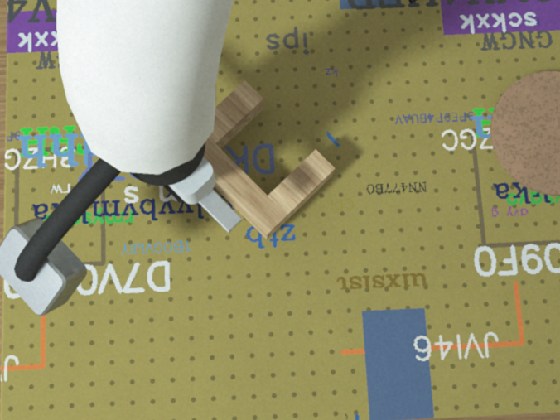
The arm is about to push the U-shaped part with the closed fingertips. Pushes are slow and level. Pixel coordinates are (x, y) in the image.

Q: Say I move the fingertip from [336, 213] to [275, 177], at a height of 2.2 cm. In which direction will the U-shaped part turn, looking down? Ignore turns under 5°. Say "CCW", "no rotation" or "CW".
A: no rotation
